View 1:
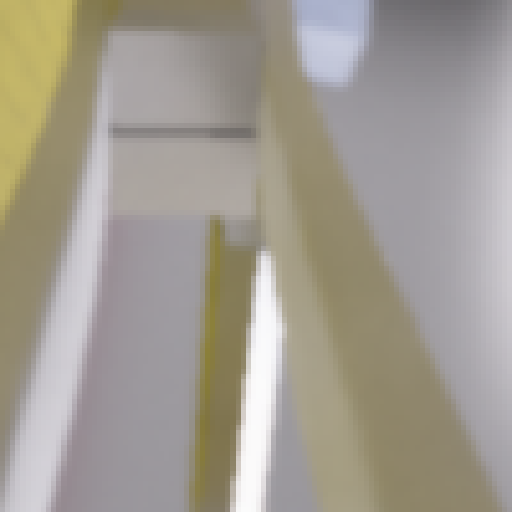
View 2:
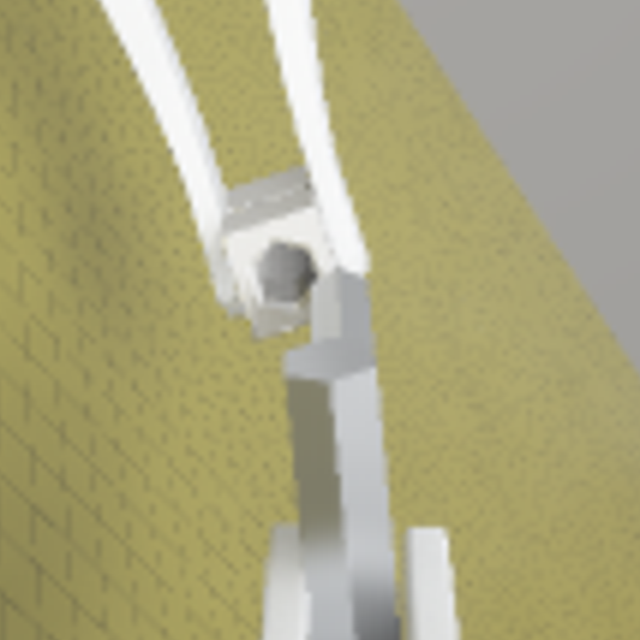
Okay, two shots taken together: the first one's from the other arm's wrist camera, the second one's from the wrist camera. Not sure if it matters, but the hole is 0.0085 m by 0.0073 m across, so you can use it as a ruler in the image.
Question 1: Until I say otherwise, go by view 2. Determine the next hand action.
Tilt the held object's tail end 4° towards the camera, pivoting on its tip. Turn it 13° counterclockwise, as seen from its tail end. Shift the held object 6.8 mm left and 0.8 mm away from the camera. Then slide it straight in.
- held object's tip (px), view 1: (250, 209)
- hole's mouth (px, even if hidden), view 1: (182, 141)
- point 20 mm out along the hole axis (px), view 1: (180, 281)
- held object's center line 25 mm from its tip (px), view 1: (237, 354)
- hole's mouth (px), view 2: (285, 274)
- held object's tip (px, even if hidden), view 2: (340, 295)
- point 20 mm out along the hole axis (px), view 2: (283, 329)
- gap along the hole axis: 11.1 mm
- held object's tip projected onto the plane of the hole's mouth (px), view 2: (338, 267)
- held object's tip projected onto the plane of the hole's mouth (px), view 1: (253, 129)

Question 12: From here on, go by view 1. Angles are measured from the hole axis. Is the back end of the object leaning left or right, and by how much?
Left, 2°
